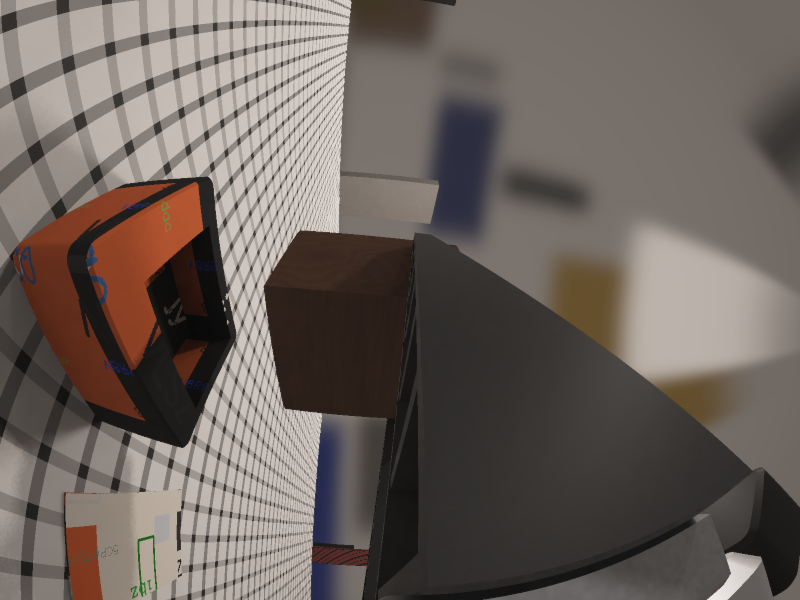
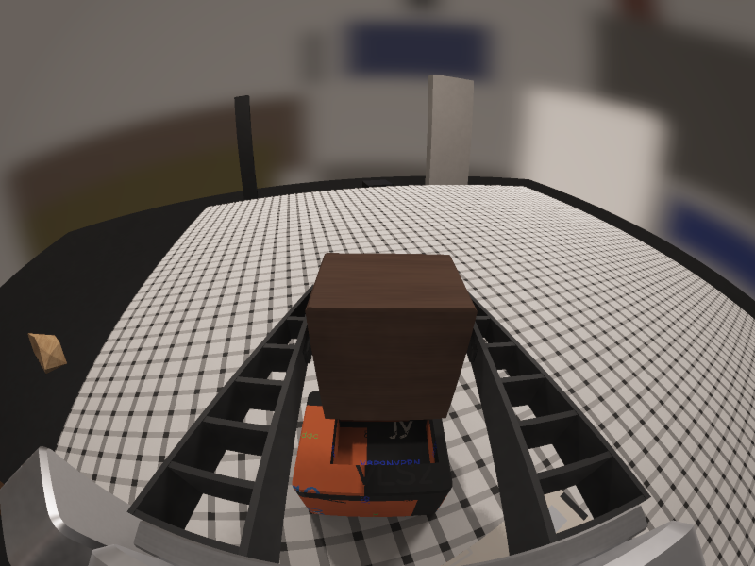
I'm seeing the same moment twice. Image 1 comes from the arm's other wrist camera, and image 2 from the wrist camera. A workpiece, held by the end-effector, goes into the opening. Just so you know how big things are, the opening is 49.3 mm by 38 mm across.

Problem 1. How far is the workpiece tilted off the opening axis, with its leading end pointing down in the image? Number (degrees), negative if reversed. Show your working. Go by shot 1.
Leading end at [287, 319]
30 mm back along its center line: [382, 328]
If it were straight, that would be at [382, 326]
The difference has a component of 1.3 px down in the image
At about 3.21 px/mm, that's 1.3 / 3.21 = 0.4 mm
Its rear end leans asin(0.4 / 30) = 1° that way, so its leading end points up in the image
=> -1
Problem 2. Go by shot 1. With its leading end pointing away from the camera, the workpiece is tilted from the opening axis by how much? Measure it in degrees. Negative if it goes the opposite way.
0
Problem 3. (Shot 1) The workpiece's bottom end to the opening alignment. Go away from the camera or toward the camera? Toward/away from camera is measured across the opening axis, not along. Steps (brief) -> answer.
Shot 1: leading end at [287, 319], opening at [197, 317]
Shot 2: leading end at [384, 386], opening at [384, 431]
Let g be the gap along the axis, d the offset away from shot 1's camera, and s the offset downward in shot 1
s ≈ -2.1 mm
In shot 1 it looks 28.4 mm out along the axis: 0.86 g + 0.51 d + 0.01 s = 28.4
In shot 2 it looks -0.4 mm across the axis (right is positive): 0.59 d + 0.81 s = -0.4
Solving: g = 31.7 mm, d = 2.2 mm
=> toward
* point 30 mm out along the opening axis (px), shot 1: [280, 325]
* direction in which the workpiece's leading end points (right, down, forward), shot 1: [-0.99, -0.09, -0.10]
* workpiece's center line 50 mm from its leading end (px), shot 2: [389, 284]
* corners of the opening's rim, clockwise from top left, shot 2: [337, 400], [429, 399], [439, 462], [330, 463]
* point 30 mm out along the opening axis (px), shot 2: [385, 394]
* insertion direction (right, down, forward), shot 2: [0.00, 0.86, 0.51]
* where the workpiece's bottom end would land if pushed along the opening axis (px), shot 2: [383, 425]
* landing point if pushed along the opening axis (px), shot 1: [201, 311]
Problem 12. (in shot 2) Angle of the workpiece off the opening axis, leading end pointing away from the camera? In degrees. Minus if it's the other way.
0
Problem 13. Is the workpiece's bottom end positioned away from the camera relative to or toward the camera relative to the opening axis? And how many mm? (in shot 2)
away, 3.1 mm
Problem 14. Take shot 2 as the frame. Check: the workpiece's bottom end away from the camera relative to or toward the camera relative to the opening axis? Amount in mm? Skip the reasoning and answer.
away, 3.1 mm
